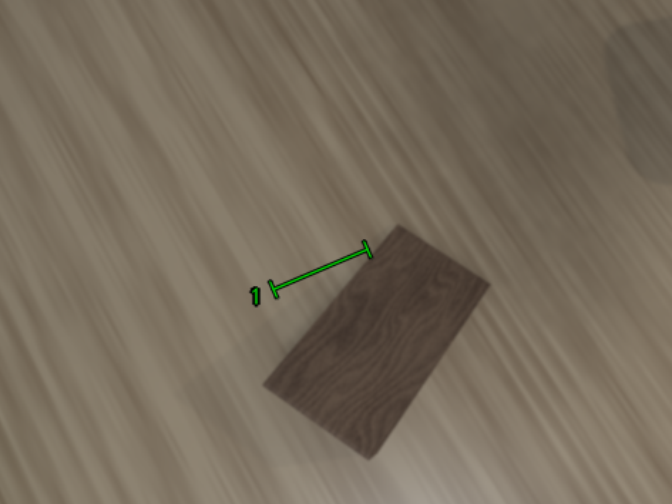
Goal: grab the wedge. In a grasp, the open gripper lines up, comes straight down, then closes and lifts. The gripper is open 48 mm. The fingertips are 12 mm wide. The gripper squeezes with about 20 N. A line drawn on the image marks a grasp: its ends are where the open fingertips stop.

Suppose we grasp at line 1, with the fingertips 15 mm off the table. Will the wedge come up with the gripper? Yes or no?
No
